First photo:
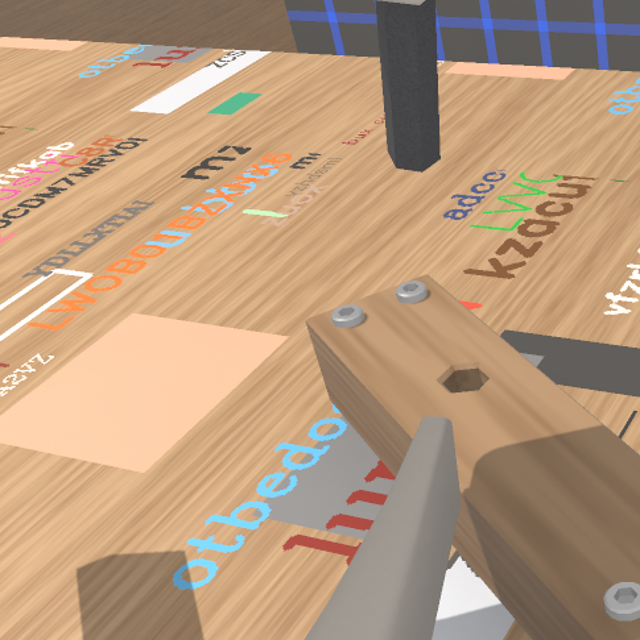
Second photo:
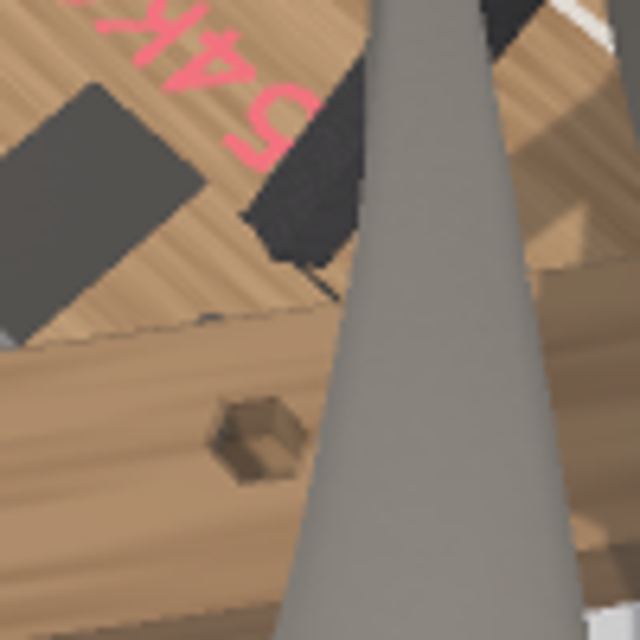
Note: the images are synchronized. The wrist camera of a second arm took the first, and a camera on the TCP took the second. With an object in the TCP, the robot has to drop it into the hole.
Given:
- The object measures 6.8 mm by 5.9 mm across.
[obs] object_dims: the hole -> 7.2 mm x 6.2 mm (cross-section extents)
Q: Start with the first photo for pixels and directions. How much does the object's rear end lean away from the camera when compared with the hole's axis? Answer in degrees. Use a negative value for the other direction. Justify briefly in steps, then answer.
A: If it were straight, the object would be seen about 68° from end-on
It's seen about 50° from end-on
Its rear end leans 68 - 50 = 18° nearer to the camera, so its tip points further from the camera
Answer: -18
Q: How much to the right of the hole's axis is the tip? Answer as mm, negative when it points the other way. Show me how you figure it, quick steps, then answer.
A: Tip at (414, 157), hole at (465, 377)
Gap along the axis ≈ 34.5 mm
Pushed straight in, it lands at (461, 378)
Its miss has a component of 3.9 px to the left
Scale that way ≈ 6.81 px/mm
Offset = 3.9 / 6.81 = 0.6 mm
Answer: -0.6
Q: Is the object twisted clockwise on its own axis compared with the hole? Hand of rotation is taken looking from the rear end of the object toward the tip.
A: Yes
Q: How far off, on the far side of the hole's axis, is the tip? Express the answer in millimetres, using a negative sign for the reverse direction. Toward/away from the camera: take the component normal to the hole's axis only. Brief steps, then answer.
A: The first photo: tip at (414, 157), hole at (465, 377)
The second photo: tip at (293, 225), hole at (261, 435)
Let g be the gap along the axis, d the offset away from the first photo's camera, and s the offset to the right in the first photo
s ≈ -0.6 mm
In the first photo it looks 28.7 mm out along the axis: 0.84 g + 0.55 d = 28.7
In the second photo it looks 0.2 mm across the axis (right is positive): -1.0 d + 0.06 s = 0.2
Solving: g = 34.3 mm, d = -0.2 mm
Answer: -0.2
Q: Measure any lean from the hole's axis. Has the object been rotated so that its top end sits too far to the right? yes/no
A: yes
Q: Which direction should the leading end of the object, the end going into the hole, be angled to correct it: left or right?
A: right
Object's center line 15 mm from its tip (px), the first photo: (408, 55)
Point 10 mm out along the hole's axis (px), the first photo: (453, 319)
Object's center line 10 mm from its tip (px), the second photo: (360, 140)
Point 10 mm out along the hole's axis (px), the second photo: (268, 380)
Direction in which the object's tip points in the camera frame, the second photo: [-0.32, 0.57, 0.75]
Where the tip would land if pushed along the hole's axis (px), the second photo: (262, 443)
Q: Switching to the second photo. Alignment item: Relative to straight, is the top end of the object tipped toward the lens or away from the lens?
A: The top end is tipped 6° away from the lens.
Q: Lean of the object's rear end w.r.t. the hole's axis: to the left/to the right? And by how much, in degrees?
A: 18° right
